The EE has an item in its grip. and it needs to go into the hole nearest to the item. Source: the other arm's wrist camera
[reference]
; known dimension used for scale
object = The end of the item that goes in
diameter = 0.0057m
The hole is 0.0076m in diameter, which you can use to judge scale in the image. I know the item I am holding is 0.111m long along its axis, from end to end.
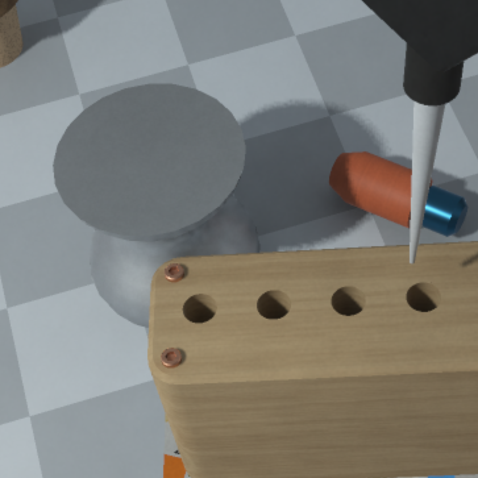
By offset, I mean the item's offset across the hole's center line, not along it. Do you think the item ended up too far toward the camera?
No
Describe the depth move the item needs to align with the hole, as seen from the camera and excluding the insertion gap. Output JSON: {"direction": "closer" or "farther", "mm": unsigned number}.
{"direction": "closer", "mm": 1}
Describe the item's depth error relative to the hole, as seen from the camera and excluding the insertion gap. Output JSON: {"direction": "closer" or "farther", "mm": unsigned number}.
{"direction": "farther", "mm": 1}
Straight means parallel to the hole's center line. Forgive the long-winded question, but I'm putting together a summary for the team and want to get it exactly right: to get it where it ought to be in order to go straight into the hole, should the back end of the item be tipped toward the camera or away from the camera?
Toward
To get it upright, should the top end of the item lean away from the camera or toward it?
toward
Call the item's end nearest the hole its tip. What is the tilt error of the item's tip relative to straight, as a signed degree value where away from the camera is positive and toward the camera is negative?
-3.8°
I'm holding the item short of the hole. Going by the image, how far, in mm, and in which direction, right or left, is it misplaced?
3 mm, left
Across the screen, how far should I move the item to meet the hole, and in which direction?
3 mm to the right
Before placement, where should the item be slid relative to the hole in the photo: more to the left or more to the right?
It should be slid more to the right.
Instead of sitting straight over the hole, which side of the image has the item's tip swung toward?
Left
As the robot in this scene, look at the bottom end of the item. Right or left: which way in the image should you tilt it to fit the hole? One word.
right
